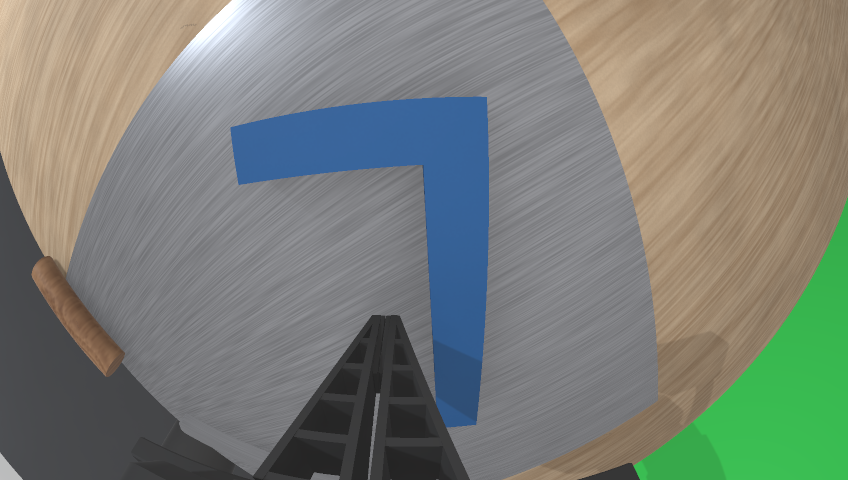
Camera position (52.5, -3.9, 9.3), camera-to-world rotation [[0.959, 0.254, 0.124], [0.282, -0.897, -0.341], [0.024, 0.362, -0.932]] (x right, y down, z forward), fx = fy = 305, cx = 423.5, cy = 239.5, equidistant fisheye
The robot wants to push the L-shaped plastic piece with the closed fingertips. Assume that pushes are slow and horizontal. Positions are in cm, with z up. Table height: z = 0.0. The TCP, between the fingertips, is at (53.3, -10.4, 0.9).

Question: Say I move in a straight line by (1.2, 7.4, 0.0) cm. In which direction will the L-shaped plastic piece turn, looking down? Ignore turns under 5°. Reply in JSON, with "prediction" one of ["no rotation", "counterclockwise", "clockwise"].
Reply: {"prediction": "clockwise"}
